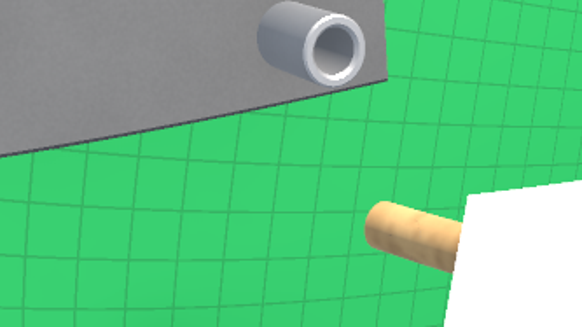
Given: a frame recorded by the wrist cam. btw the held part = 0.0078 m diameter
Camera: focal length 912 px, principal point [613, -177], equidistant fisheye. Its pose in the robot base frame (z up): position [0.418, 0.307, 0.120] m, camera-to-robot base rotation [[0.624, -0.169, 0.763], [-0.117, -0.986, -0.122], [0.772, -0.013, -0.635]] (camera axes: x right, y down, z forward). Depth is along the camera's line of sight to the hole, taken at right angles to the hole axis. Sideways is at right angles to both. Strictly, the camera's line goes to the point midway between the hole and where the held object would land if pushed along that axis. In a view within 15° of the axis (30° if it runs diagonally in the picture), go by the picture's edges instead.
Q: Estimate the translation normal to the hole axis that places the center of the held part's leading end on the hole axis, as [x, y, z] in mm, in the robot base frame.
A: [8.4, 23.4, 0.0]
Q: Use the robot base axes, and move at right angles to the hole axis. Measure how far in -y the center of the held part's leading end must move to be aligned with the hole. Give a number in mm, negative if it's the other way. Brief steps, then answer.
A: Move down in the image ≈ -23.2 mm, along [-0.66, -0.75, 0.00]
Move away from the camera ≈ -9.1 mm, along [0.75, -0.66, 0.00]
y: -23.2 × -0.75 + -9.1 × -0.66 = 23.4 mm
Answer: -23.4
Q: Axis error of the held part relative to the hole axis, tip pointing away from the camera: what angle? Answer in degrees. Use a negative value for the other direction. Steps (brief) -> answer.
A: If it were straight, the held part would be seen about 42° from end-on
It's seen about 50° from end-on
Its rear end leans 50 - 42 = 8° away from the camera, so its tip points towards the camera
Answer: -8
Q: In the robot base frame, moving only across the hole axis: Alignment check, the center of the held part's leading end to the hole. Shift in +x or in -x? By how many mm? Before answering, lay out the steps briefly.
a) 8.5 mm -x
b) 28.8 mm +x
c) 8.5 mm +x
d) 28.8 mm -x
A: Move down in the image ≈ -23.2 mm, along [-0.66, -0.75, 0.00]
Move away from the camera ≈ -9.1 mm, along [0.75, -0.66, 0.00]
x: -23.2 × -0.66 + -9.1 × 0.75 = 8.5 mm
Answer: c
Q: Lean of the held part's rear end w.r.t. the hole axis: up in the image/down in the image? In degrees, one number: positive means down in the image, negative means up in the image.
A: -6
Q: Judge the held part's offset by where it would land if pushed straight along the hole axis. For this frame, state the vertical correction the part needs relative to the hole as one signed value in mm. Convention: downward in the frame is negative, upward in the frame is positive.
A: +23.2 mm
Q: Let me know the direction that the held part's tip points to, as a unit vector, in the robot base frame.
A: [-0.18, 0.02, -0.98]
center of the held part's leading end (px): [381, 225]
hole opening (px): [336, 51]
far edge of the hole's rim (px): [354, 60]
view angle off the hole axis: 35 degrees
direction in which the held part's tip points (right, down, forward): [-0.88, 0.02, 0.48]
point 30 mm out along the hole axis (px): [454, 88]
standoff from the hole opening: 15.9 mm
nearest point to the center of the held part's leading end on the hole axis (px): [393, 70]
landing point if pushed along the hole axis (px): [325, 195]
